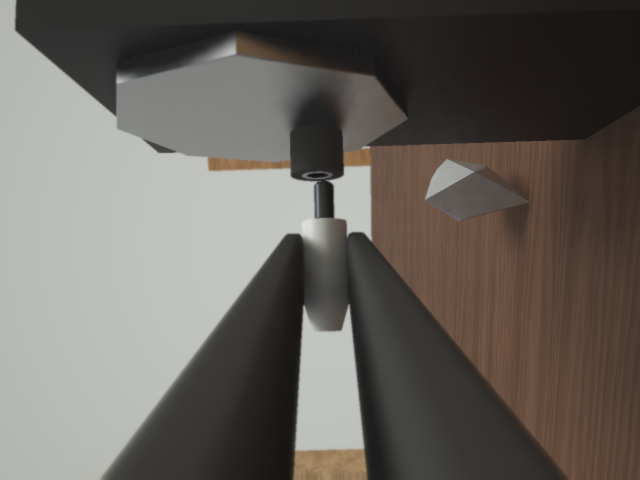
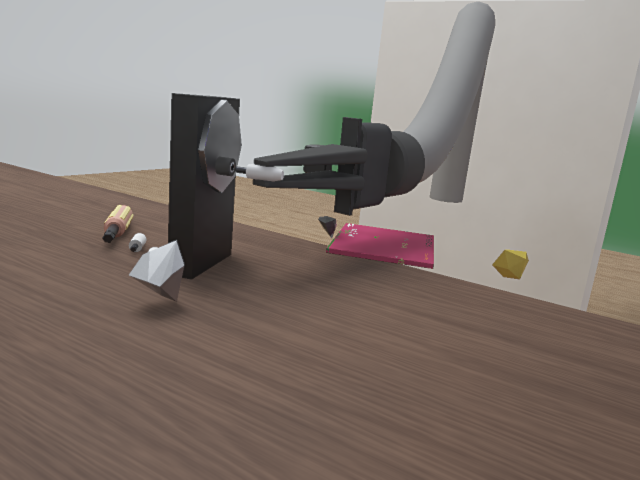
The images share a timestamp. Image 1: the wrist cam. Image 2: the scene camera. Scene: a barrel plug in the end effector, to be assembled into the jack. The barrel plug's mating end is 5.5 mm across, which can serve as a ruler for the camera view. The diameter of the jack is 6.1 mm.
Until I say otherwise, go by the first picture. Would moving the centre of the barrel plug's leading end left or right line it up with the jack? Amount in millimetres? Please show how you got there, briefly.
Tip at [323, 182], jack at [317, 175]
Gap along the axis ≈ 2.6 mm
Pushed straight in, it lands at [323, 173]
Its miss has a component of 6.2 px right
Scale that way ≈ 3.57 px/mm
Offset = 6.2 / 3.57 = 1.7 mm
Answer: 1.7 mm left
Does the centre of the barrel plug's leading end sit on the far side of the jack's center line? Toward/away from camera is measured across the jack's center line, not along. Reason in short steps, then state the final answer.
The first picture: tip at [323, 182], jack at [317, 175]
The second picture: tip at [236, 169], jack at [232, 167]
Let g be the gap along the axis, d the offset away from the first picture's camera, and s the offset to the right in the first picture
s ≈ 1.7 mm
In the first picture it looks 2.1 mm out along the axis: 0.97 g + 0.24 d = 2.1
In the second picture it looks 3.3 mm out along the axis: 0.92 g - 0.38 d + 0.05 s = 3.3
Solving: g = 2.7 mm, d = -2.0 mm
Answer: No
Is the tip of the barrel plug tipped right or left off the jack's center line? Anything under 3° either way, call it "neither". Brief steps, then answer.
Tip at [323, 182]
30 mm back along its center line: [326, 291]
If it were straight, that would be at [327, 291]
The difference has a component of 1.0 px left
At about 3.7 px/mm, that's 1.0 / 3.7 = 0.3 mm
Its back end leans asin(0.3 / 30) = 1° that way, so its tip points right
Answer: neither
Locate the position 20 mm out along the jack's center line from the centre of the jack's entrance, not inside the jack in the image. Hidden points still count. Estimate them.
[319, 245]
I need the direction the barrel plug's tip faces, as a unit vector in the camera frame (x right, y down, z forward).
[-0.02, -0.99, 0.13]
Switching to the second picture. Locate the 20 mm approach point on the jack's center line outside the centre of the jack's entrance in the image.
[254, 170]
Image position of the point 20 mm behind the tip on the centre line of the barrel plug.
[258, 172]
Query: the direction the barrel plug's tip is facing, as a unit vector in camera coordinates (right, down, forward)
[-0.97, -0.14, 0.20]
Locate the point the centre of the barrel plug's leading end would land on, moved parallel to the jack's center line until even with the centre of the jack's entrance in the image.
[233, 169]
